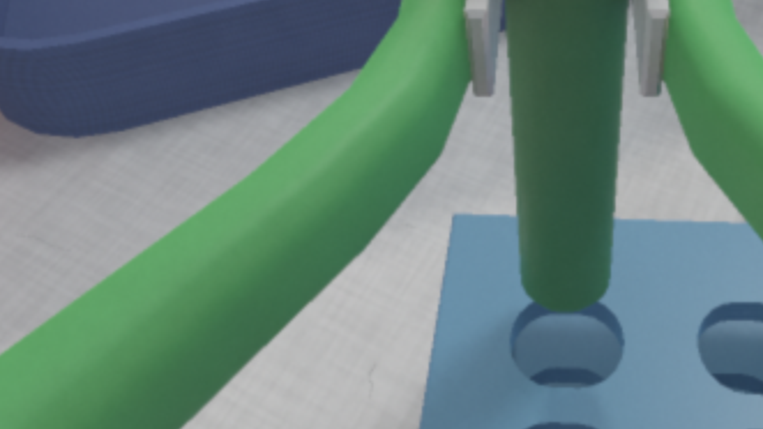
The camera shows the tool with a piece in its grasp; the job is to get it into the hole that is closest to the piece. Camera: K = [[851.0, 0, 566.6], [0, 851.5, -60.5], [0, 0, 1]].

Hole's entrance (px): (566, 340)
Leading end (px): (565, 293)
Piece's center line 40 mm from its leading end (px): (566, 58)
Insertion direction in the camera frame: [0.00, 0.78, 0.63]
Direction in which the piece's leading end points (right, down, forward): [0.00, 0.78, 0.63]
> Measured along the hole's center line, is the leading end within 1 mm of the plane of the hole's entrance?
No
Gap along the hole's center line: 5.3 mm
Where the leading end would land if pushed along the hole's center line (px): (565, 315)
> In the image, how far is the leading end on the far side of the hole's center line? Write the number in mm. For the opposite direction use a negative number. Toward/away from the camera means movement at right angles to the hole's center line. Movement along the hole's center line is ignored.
2.9
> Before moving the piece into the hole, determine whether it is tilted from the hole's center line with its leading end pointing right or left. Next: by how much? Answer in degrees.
0°
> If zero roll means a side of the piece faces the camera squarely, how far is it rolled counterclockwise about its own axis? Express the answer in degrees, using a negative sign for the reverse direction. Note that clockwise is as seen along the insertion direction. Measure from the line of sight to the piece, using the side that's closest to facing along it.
0
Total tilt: 0°
